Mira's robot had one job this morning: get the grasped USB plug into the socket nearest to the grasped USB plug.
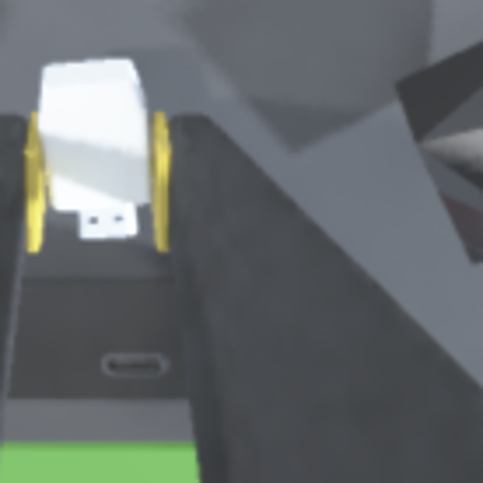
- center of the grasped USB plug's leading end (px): [108, 232]
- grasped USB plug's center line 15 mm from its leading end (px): [96, 145]
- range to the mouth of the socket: 18.5 cm
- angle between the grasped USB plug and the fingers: 76°
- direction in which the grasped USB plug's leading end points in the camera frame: [0.11, 0.88, 0.47]

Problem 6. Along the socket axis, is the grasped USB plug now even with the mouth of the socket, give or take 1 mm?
no
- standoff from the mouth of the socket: 26 mm
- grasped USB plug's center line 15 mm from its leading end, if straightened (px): [108, 145]
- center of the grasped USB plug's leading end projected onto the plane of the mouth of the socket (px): [107, 365]
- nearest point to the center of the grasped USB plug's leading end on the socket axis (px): [138, 232]

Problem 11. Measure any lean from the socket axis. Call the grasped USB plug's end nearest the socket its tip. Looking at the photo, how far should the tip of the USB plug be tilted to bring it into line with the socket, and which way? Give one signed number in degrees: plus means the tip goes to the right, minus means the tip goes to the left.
-6°

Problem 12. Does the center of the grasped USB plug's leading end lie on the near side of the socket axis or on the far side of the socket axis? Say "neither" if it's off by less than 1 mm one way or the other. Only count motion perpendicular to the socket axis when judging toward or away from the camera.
neither

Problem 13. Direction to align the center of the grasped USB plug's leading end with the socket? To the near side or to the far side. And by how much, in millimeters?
0 mm
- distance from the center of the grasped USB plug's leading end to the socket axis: 4 mm
